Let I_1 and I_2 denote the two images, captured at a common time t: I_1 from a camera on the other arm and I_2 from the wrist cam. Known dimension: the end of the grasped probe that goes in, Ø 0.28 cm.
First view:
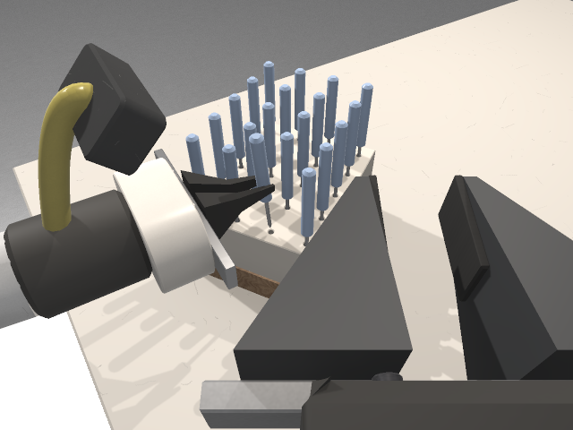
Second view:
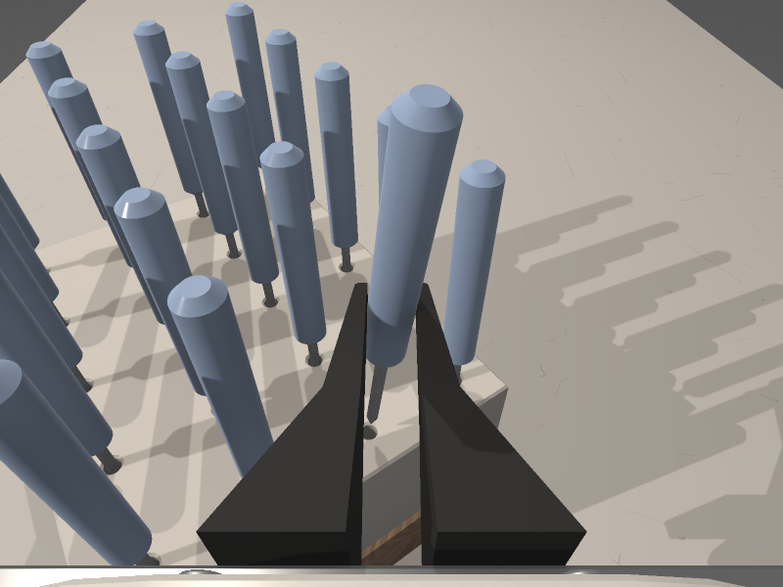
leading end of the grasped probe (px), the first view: (270,227)
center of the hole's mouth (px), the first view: (271,231)
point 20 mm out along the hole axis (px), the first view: (270,212)
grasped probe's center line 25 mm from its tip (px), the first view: (267,207)
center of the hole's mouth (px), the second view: (369,431)
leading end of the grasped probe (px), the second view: (371,423)
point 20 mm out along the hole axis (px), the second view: (366,386)
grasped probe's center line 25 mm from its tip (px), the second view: (379,374)
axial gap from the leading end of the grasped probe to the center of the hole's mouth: 5.0 mm
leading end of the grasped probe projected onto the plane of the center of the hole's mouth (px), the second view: (371,433)
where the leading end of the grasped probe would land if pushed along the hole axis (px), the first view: (270,232)

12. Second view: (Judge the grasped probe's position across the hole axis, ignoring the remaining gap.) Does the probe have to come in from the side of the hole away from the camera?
No

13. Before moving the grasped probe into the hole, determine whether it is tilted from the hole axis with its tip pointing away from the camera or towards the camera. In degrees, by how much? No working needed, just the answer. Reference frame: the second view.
7° away

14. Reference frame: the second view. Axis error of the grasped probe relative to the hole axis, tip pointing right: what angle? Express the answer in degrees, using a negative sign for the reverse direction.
-6
